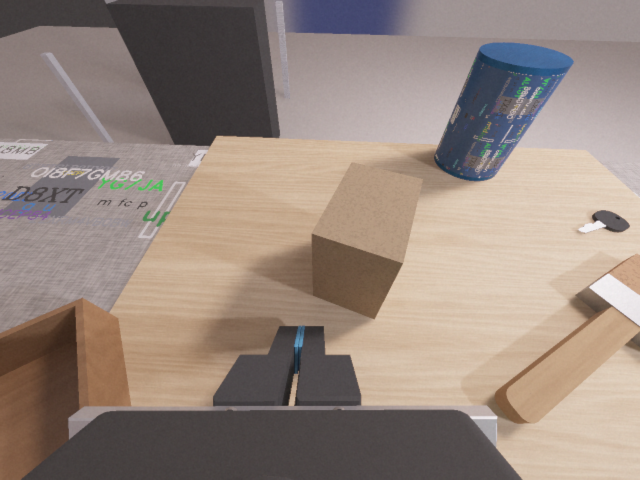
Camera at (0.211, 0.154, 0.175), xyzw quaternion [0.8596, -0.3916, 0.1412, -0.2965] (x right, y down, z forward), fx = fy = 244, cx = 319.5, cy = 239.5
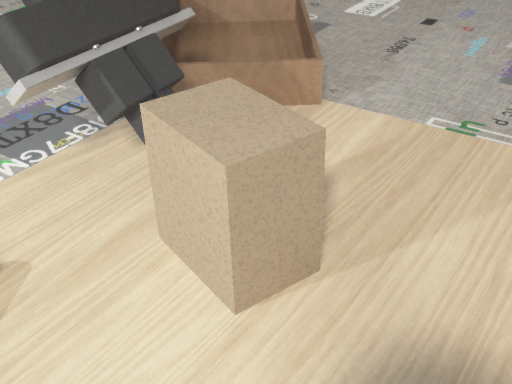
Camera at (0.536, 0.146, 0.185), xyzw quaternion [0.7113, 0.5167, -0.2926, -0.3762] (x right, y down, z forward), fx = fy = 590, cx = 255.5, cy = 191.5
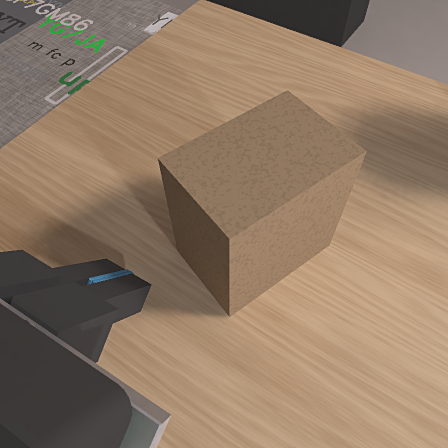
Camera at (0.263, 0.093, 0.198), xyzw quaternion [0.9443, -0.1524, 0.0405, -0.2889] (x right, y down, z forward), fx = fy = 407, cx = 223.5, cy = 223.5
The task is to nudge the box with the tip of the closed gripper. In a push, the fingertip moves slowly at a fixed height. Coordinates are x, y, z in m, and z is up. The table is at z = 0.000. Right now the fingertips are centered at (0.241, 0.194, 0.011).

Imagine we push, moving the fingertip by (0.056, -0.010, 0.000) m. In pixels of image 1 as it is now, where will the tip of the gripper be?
(362, 287)

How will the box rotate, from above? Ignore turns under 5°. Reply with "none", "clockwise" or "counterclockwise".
counterclockwise

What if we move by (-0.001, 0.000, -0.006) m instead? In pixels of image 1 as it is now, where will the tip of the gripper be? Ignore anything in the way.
(301, 339)

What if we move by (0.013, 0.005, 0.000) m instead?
(309, 316)

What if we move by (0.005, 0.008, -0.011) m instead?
(299, 328)

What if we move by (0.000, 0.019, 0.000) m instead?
(281, 317)
